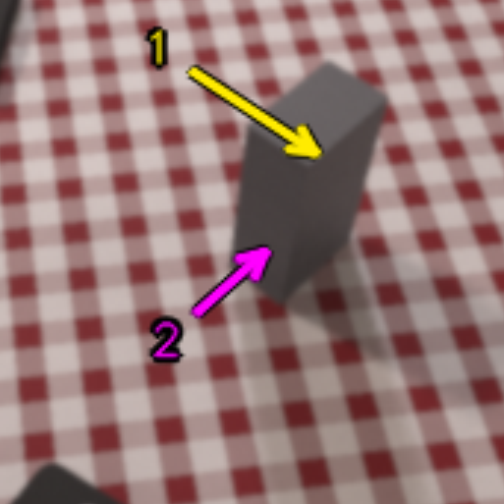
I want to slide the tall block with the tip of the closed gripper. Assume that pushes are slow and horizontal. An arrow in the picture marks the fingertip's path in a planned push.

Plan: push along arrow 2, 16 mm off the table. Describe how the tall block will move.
It slides along with almost no turn.
